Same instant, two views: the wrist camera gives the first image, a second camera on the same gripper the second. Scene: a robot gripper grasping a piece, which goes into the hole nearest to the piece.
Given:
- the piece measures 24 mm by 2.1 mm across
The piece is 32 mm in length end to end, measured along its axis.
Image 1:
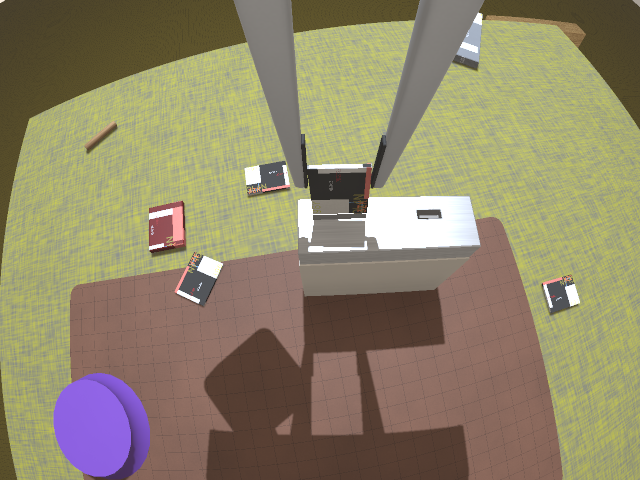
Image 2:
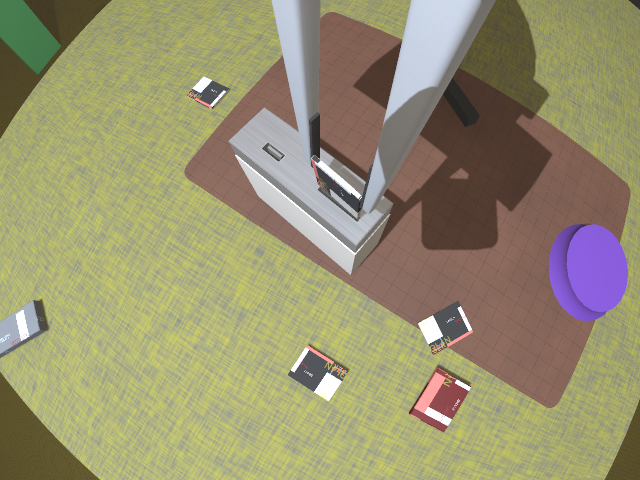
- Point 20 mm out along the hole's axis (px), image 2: (338, 186)
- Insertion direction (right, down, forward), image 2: [0.05, 0.25, 0.97]
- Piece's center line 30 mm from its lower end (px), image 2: (336, 178)
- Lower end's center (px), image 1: (339, 211)
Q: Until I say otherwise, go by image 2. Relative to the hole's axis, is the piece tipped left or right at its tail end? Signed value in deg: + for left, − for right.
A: 2
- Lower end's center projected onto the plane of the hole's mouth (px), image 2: (338, 203)
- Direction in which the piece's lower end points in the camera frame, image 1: [0.05, 0.46, 0.88]
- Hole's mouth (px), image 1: (339, 216)
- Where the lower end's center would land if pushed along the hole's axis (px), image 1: (339, 216)
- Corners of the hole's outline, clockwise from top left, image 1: (312, 215), (365, 213), (366, 218), (312, 220)
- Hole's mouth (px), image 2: (338, 203)
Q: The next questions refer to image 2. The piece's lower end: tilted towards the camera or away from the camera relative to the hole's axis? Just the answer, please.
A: Away
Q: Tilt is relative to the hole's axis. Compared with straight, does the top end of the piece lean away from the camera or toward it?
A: toward
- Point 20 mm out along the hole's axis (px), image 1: (341, 195)
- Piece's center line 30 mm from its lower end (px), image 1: (339, 169)
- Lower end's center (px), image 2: (338, 199)
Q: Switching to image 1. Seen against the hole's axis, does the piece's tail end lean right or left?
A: Left
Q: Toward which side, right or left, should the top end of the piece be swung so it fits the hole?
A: right
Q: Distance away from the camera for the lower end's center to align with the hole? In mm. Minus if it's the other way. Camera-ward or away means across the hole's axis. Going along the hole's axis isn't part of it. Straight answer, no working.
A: 0
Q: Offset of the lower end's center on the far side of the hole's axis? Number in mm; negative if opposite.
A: 0
